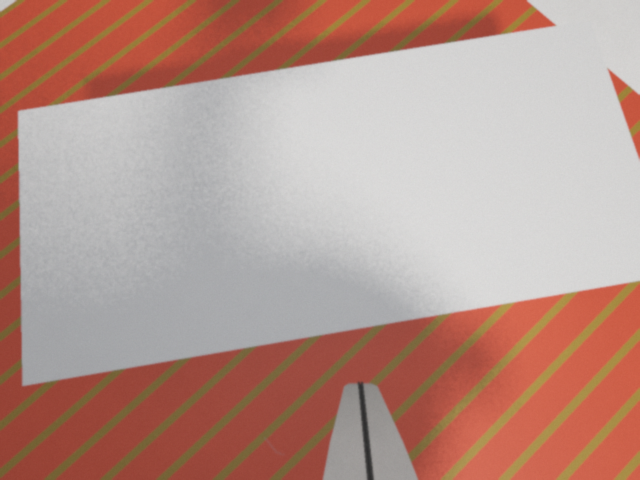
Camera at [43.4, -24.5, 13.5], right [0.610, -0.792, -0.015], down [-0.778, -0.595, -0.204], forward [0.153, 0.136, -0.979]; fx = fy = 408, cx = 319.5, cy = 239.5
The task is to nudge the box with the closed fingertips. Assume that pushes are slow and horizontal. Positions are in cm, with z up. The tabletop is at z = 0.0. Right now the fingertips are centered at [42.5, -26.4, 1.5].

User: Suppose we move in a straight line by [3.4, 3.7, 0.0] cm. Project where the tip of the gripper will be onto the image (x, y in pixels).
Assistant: [327, 220]

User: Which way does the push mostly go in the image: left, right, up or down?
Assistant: up

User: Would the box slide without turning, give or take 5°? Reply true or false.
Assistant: true
